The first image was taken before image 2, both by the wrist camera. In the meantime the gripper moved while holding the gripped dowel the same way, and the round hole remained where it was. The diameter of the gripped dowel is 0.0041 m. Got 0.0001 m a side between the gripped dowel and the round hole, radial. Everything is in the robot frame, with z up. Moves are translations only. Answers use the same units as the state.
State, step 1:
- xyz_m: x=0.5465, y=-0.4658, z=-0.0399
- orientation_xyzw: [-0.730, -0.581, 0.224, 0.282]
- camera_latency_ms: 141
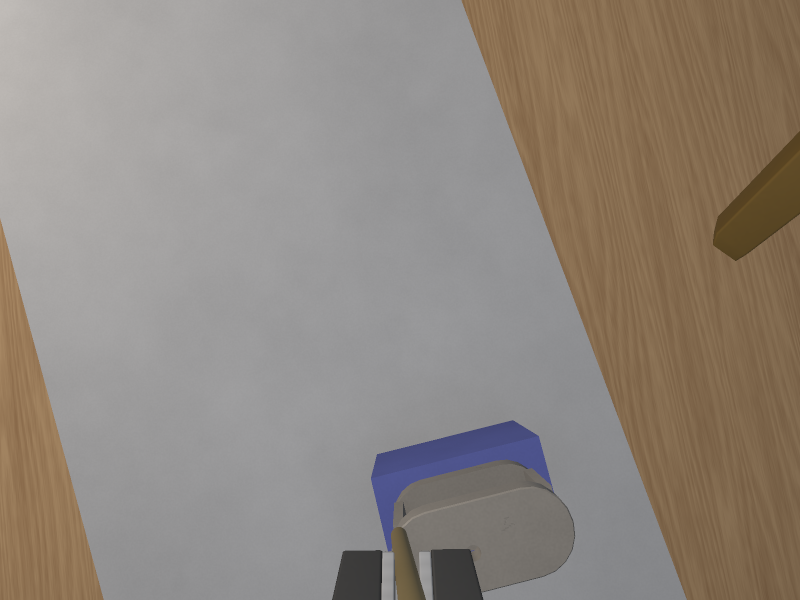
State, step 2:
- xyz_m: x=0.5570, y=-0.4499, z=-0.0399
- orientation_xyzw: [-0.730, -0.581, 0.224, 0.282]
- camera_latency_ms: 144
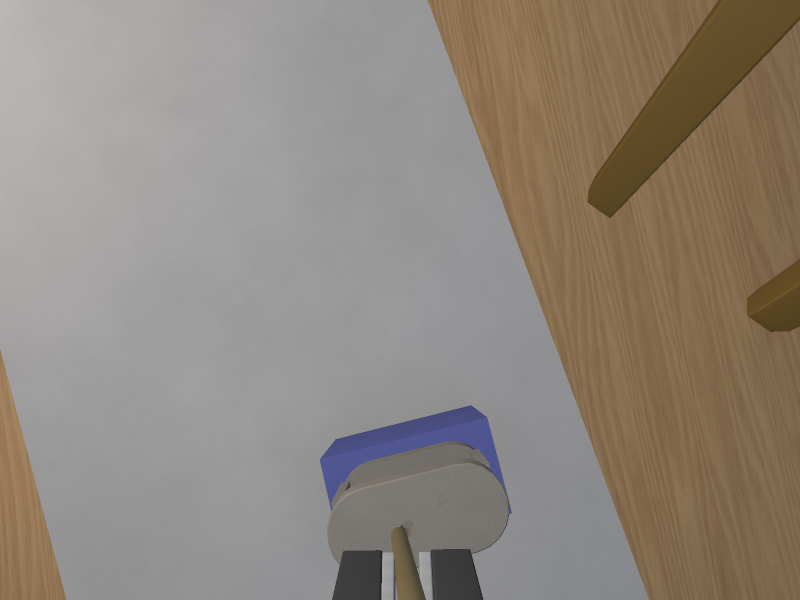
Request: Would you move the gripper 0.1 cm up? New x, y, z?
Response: x=0.5570, y=-0.4499, z=-0.0389

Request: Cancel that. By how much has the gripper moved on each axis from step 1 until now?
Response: x=0.0105, y=0.0159, z=0.0000

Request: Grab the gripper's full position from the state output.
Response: x=0.5570, y=-0.4499, z=-0.0399
